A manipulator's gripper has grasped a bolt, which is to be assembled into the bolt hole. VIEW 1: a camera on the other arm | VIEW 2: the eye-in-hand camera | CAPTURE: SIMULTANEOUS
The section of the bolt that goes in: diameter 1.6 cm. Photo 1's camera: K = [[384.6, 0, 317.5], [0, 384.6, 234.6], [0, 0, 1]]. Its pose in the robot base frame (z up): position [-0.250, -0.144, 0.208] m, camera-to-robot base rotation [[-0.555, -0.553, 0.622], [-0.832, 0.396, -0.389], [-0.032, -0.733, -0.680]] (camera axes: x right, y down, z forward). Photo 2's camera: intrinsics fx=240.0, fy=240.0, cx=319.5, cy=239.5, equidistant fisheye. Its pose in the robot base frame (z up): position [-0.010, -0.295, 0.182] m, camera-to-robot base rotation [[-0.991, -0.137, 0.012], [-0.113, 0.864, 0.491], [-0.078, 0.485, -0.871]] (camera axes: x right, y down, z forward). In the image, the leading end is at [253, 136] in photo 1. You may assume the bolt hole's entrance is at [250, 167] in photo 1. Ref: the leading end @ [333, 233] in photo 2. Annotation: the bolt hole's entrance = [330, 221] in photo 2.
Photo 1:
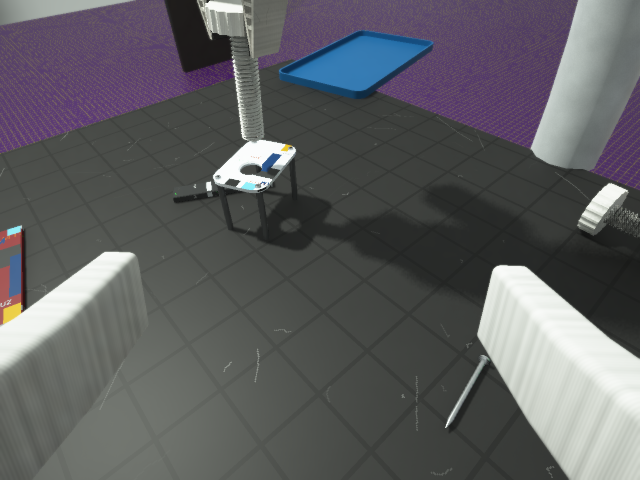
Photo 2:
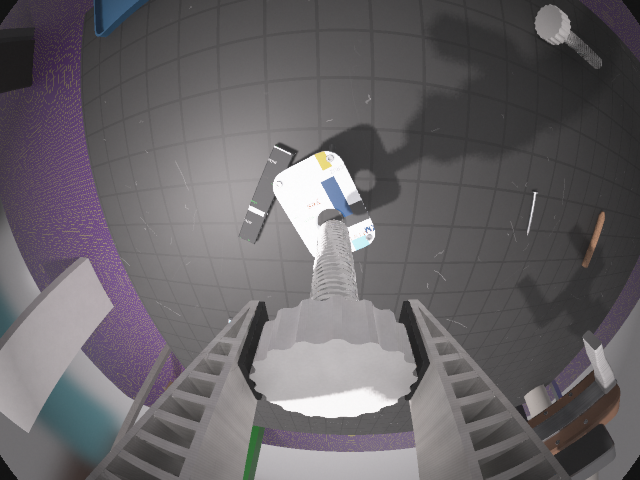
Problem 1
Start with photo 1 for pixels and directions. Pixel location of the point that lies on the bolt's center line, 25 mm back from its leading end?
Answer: [249, 102]
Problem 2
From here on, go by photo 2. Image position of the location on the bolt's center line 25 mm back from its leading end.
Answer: [333, 259]
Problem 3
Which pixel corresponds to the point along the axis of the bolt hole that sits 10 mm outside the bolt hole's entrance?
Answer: [330, 229]
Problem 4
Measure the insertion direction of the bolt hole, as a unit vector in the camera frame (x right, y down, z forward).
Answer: [0.08, -0.49, 0.87]
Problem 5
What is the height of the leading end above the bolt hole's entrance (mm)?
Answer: 25
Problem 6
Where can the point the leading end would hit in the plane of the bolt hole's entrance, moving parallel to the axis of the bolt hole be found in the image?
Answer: [334, 214]
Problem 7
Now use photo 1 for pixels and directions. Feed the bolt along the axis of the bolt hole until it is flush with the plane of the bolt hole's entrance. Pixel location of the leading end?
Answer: [258, 166]
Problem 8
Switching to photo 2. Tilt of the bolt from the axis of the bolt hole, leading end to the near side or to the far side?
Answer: Far side
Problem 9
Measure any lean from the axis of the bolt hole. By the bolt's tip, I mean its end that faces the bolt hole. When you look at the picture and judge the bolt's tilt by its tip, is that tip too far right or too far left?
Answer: The tip is too far left.
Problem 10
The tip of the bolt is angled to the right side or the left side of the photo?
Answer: It is angled to the left side.
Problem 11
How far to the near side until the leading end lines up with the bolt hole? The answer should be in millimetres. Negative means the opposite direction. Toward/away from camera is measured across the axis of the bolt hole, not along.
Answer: -5
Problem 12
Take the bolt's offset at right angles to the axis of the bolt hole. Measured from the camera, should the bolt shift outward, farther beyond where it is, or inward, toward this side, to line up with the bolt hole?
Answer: Outward
